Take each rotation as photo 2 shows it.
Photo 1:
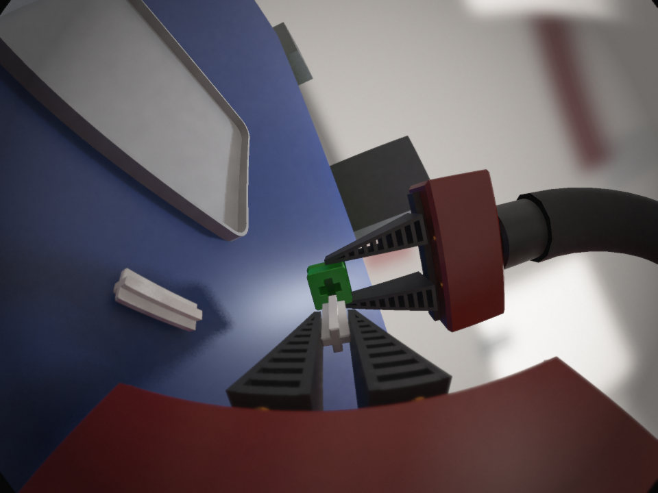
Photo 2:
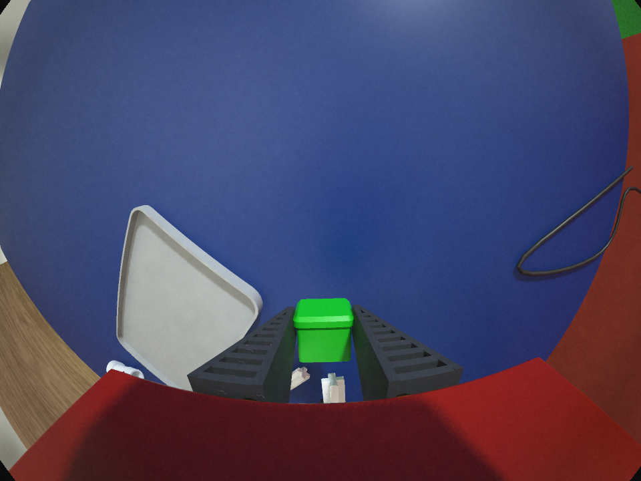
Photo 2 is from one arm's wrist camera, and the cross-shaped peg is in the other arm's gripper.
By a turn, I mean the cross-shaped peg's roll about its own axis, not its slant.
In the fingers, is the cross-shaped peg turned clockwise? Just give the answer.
Yes
